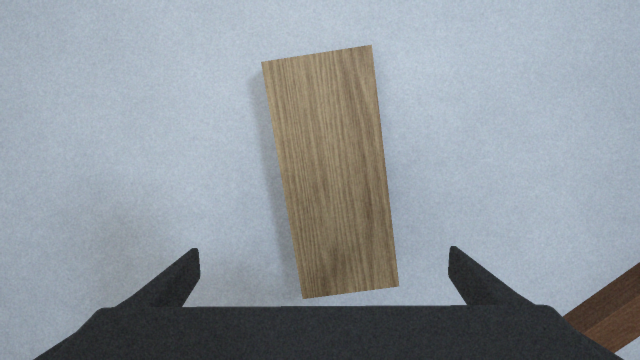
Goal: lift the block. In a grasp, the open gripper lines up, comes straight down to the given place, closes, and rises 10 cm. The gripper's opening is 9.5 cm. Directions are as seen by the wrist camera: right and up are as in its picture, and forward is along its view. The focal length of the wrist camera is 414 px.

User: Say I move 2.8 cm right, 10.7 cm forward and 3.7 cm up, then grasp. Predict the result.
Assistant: A finger hits the block on the way in.

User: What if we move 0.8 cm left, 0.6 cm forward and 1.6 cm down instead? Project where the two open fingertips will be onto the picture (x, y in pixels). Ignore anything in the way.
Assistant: (183, 299) and (423, 297)

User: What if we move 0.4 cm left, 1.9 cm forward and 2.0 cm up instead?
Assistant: (203, 206) and (425, 205)

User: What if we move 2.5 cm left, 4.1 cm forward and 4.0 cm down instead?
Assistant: (171, 328) and (369, 327)

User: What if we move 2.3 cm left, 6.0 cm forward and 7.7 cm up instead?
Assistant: (190, 94) and (370, 92)

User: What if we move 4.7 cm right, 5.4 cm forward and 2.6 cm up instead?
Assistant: (321, 190) and (506, 188)

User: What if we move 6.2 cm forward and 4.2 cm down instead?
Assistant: (233, 317) and (412, 316)

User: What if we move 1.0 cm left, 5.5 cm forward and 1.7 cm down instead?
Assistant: (211, 274) and (396, 272)
